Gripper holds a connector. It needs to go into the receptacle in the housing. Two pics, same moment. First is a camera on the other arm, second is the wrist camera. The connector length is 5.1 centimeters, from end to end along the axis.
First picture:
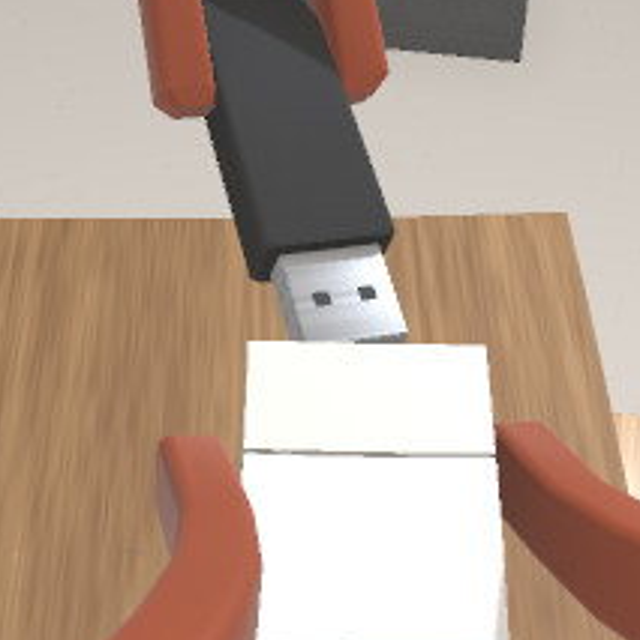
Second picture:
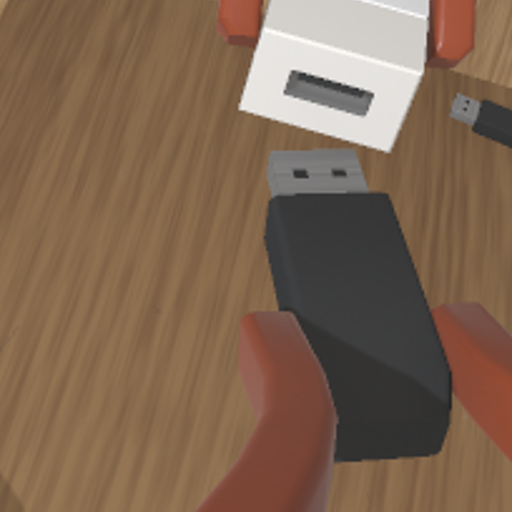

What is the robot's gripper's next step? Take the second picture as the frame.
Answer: Tilt the connector's back end 17° left and 8° farther from the camera, pivoting on its tip. Twist it 8° clockwise, as seen from its back end. Shift the connector 1 mm right and 5 mm closer to the camera. Then slide it straight in.

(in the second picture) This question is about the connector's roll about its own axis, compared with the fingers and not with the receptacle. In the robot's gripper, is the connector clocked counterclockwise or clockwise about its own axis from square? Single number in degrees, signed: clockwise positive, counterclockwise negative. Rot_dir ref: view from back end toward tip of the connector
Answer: 0

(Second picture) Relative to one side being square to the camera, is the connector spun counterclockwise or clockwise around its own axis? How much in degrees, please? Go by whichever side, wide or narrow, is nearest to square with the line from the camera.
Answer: clockwise, 20°
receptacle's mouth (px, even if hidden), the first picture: x=360, y=387
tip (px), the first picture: x=353, y=350
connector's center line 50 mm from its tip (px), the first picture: x=243, y=9
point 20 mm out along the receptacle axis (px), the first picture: x=355, y=241
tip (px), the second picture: x=310, y=162
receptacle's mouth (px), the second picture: x=328, y=93
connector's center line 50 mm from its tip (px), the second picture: x=386, y=435
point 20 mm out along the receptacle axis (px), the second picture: x=309, y=190
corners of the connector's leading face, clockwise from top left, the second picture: x=269, y=149, x=354, y=148, x=350, y=174, x=266, y=176
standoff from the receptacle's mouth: 9 mm
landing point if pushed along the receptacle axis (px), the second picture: x=318, y=121
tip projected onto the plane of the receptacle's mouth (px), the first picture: x=354, y=417

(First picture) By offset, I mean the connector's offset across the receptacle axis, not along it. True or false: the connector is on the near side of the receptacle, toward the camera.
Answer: False

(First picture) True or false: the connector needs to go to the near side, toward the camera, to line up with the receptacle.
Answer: True

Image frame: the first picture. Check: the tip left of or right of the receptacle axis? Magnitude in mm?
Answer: left, 1 mm
